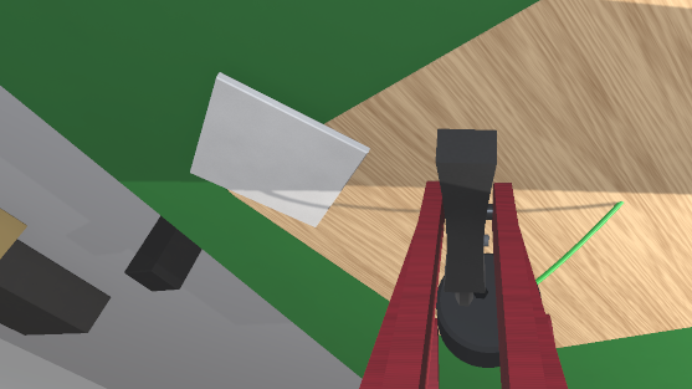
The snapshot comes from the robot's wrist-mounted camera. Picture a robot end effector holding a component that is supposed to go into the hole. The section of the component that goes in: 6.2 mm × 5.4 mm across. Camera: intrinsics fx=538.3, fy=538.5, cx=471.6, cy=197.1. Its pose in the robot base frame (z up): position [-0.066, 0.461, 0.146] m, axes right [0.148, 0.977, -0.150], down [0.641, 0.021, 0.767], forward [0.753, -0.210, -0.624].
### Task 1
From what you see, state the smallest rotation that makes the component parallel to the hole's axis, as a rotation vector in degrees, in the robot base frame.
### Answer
[0, 0, 0]
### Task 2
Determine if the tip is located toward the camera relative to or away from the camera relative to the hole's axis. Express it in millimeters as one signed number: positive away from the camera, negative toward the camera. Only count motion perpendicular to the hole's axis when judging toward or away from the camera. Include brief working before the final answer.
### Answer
Tip at [464, 299], hole at [480, 291]
Gap along the axis ≈ 25.2 mm
Pushed straight in, it lands at [464, 324]
Its miss has a component of 33.2 px toward the camera
Scale that way ≈ 2.37 px/mm
Offset = 33.2 / 2.37 = 14.0 mm
So: -14.0
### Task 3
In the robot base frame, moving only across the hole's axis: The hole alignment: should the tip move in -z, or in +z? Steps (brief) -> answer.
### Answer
Move right ≈ 5.9 mm, along [0.17, 0.98, -0.11]
Move away from the camera ≈ 14.0 mm, along [-0.11, -0.09, -0.99]
z: 5.9 × -0.11 + 14.0 × -0.99 = -14.5 mm
So: -z
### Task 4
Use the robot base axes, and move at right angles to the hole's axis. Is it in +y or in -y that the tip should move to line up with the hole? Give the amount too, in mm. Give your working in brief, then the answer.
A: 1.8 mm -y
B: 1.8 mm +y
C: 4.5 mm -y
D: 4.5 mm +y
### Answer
Move right ≈ 5.9 mm, along [0.17, 0.98, -0.11]
Move away from the camera ≈ 14.0 mm, along [-0.11, -0.09, -0.99]
y: 5.9 × 0.98 + 14.0 × -0.09 = 4.5 mm
So: D
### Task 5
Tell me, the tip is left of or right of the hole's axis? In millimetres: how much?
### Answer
left, 5.9 mm
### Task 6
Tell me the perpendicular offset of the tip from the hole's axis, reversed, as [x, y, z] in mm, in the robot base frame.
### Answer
[-0.6, 4.6, -14.5]
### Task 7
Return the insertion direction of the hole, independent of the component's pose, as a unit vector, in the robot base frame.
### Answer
[0.98, -0.18, -0.10]
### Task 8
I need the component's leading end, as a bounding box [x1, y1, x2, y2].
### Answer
[456, 292, 472, 306]
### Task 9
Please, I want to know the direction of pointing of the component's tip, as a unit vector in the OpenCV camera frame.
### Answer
[-0.02, 0.55, 0.83]
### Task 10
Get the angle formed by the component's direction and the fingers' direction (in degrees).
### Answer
60°
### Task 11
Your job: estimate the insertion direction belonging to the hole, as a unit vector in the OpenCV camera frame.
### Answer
[-0.02, 0.55, 0.83]
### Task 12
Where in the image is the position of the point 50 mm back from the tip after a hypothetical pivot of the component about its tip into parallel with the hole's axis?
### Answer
[465, 228]
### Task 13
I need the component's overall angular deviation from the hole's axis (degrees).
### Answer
0°
